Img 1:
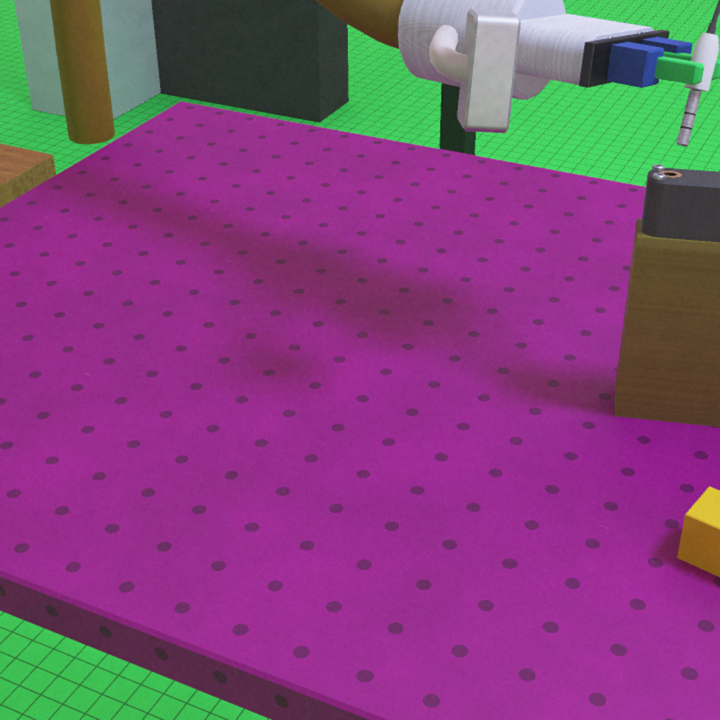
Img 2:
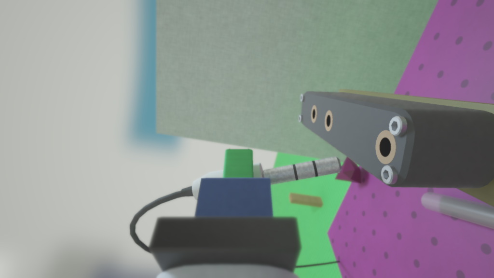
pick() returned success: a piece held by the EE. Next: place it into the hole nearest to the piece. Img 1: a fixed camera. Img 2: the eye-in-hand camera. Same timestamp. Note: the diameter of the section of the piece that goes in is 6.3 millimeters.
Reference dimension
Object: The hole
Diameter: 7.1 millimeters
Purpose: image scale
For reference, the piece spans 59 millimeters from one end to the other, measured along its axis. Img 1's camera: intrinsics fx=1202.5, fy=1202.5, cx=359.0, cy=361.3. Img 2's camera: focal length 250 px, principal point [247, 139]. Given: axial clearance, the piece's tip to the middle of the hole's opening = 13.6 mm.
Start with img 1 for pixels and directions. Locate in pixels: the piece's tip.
[681, 145]
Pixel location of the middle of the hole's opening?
[670, 174]
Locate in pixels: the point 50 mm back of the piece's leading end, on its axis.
[706, 51]
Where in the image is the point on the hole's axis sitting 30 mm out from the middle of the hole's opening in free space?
[677, 118]
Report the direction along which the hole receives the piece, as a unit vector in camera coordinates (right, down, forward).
[-0.02, 0.91, 0.42]
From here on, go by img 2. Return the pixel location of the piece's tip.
[339, 164]
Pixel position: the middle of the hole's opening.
[385, 147]
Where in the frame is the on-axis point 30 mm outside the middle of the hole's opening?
[302, 145]
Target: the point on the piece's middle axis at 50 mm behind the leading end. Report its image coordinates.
[215, 186]
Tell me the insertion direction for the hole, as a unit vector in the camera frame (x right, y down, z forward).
[1.00, 0.02, 0.05]
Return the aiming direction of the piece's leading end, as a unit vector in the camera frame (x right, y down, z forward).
[0.97, -0.20, -0.15]
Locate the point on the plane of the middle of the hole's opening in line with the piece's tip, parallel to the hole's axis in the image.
[374, 164]
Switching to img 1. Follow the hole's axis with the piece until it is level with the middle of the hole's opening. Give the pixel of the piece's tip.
[678, 170]
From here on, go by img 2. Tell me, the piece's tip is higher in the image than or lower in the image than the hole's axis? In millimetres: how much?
lower, 6.6 mm
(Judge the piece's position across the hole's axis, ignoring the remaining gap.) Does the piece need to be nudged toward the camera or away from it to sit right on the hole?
Toward it
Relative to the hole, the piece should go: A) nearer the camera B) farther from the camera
A
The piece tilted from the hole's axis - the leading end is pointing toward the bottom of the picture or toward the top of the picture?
up
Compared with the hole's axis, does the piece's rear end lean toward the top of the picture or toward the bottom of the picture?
down
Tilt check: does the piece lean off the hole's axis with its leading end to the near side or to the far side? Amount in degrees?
near side, 12°
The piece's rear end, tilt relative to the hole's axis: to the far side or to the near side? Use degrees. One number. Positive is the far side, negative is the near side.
12
